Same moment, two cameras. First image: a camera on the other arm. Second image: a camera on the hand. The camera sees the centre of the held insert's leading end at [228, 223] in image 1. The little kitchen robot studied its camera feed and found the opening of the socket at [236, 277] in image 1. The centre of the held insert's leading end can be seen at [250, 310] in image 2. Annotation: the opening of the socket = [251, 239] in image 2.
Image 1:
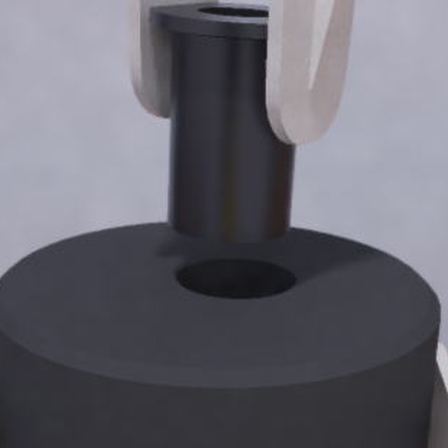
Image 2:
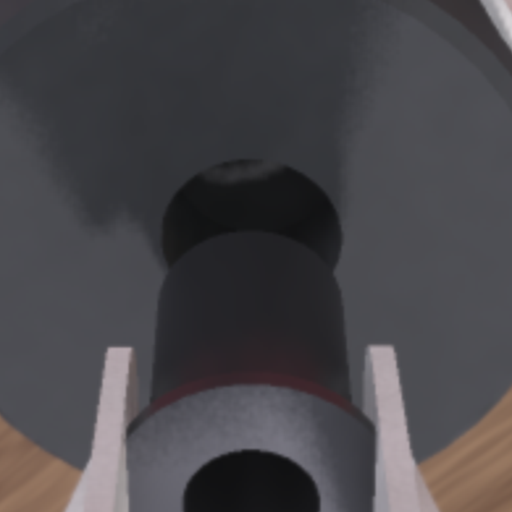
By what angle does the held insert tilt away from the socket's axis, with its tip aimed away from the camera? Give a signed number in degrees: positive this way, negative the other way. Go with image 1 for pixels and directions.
+1

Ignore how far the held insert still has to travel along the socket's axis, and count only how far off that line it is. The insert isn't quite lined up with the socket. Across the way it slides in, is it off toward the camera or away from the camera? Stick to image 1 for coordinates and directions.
toward

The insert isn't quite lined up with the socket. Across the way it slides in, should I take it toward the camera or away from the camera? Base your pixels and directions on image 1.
away

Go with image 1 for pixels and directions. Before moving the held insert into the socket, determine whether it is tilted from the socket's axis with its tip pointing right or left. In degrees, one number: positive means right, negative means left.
-2
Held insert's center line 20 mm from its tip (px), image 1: [235, 96]
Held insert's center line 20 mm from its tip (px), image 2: [250, 423]
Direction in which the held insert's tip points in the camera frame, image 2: [0.01, -0.53, 0.85]
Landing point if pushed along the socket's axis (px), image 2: [253, 261]
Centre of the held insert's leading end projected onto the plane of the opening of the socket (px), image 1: [227, 282]
